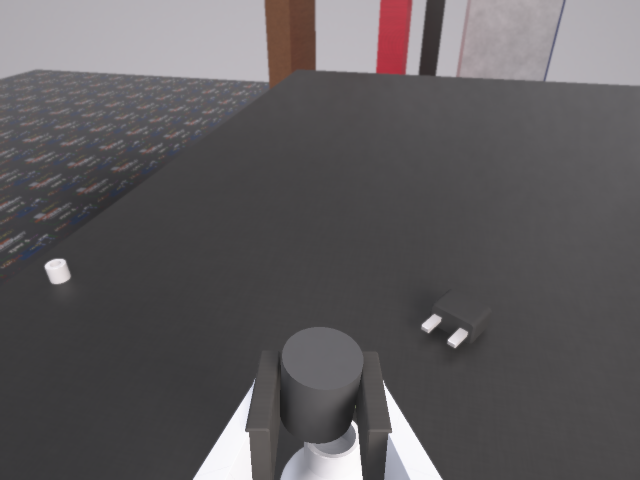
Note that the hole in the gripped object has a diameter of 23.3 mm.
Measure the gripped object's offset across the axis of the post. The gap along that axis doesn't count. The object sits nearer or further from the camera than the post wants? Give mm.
Nearer, 6 mm.
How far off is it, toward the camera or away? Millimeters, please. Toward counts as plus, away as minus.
+6 mm
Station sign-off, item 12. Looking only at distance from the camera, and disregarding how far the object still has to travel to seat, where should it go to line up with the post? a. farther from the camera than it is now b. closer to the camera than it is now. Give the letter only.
a
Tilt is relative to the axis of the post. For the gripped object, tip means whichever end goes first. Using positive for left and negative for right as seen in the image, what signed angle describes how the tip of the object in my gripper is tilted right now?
3°
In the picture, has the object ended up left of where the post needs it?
Yes
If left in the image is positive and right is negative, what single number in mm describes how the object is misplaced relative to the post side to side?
+7 mm
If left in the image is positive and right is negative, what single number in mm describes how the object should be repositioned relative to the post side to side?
-7 mm
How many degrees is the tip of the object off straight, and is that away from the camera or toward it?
7°, away from the camera
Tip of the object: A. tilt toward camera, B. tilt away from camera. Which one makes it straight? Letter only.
A
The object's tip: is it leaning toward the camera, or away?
away
